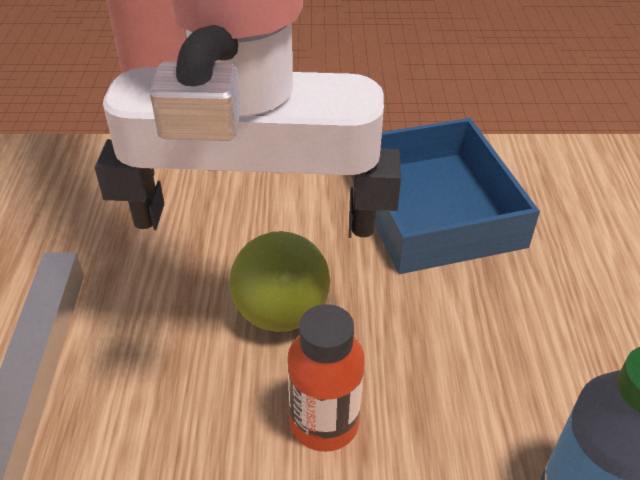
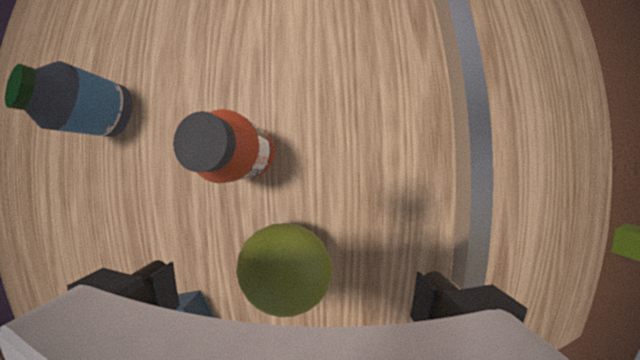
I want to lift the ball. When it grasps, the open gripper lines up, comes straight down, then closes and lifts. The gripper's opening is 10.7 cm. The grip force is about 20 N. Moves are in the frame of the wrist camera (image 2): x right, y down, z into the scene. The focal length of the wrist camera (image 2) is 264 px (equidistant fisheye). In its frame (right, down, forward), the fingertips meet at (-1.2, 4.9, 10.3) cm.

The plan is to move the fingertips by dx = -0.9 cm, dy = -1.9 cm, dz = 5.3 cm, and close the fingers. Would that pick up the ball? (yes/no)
no

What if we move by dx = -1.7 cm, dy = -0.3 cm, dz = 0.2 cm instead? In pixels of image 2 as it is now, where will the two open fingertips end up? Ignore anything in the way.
(149, 273) and (374, 290)

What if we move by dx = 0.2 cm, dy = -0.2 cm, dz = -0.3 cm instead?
(176, 281) and (419, 291)

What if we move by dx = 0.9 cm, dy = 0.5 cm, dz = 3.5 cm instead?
(220, 272) and (407, 276)

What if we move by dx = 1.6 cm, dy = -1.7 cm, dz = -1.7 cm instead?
(186, 263) and (468, 267)

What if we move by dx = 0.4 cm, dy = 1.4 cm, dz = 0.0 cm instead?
(188, 312) and (418, 321)

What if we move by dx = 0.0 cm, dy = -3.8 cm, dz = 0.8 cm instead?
(178, 202) and (412, 209)

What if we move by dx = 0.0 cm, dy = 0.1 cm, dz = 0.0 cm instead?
(177, 285) and (412, 296)

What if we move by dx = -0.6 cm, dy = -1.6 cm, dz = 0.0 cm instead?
(162, 250) and (403, 262)
